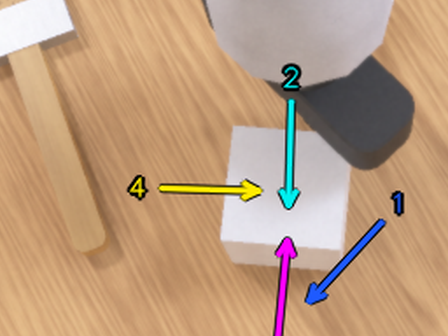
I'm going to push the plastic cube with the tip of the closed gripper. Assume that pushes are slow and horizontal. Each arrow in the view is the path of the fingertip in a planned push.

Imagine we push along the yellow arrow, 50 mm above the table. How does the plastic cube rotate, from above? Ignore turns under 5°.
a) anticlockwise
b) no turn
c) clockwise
b
